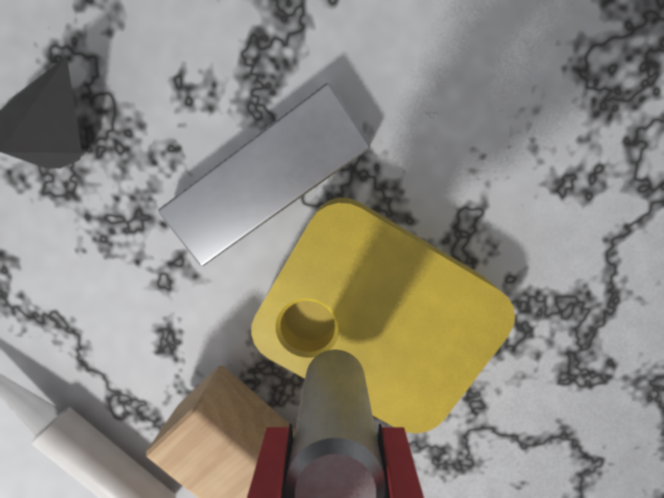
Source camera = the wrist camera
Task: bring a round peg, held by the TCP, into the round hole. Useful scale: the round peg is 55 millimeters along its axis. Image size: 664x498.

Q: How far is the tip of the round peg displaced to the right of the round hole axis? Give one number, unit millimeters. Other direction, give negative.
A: 12

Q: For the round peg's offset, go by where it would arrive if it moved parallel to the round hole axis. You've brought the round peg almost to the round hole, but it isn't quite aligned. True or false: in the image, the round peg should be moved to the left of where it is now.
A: True

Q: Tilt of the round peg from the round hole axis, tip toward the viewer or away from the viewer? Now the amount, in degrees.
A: away, 10°

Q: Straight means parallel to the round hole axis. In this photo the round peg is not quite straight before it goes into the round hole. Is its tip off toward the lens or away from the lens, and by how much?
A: Away from the lens, 10°

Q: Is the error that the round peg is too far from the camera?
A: Yes
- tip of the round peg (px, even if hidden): (335,376)
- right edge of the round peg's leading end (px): (358,379)
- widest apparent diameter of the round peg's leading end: 46 px
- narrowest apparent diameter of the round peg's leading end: 45 px
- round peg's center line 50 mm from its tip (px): (335,477)
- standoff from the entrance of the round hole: 14 mm
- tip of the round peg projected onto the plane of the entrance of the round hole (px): (336,355)
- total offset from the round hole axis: 15 mm
